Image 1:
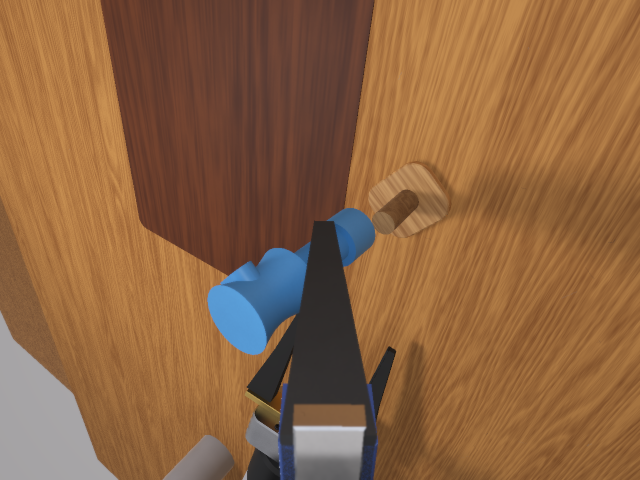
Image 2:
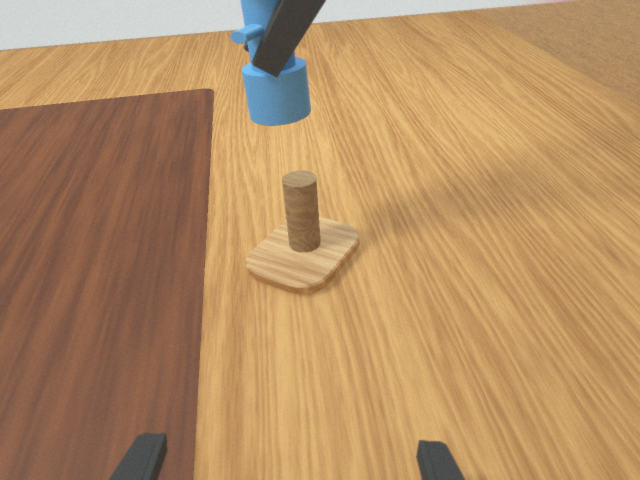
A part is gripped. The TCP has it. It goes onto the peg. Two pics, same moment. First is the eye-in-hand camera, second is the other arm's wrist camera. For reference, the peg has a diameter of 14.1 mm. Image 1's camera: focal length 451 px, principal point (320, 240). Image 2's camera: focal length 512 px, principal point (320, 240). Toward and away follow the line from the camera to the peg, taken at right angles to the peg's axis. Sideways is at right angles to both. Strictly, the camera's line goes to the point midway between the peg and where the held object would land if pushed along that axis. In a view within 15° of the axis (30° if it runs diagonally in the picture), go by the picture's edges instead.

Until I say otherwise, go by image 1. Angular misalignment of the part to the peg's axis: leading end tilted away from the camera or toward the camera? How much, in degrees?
0°
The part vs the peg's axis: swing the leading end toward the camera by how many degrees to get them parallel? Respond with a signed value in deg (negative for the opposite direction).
0
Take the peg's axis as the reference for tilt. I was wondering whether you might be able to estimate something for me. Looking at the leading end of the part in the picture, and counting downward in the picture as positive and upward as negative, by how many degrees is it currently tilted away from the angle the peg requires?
+2°
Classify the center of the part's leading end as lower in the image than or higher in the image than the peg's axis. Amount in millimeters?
7.5 mm higher
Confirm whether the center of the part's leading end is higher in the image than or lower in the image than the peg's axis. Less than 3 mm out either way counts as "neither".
higher
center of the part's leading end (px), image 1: (355, 229)
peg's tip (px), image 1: (383, 223)
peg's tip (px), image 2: (299, 178)
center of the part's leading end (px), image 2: (280, 113)
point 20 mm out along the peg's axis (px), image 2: (295, 132)
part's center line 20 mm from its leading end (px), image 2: (273, 61)
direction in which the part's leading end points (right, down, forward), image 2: [0.09, 0.82, 0.57]
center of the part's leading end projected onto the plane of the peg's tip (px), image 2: (286, 171)
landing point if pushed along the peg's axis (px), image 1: (378, 209)
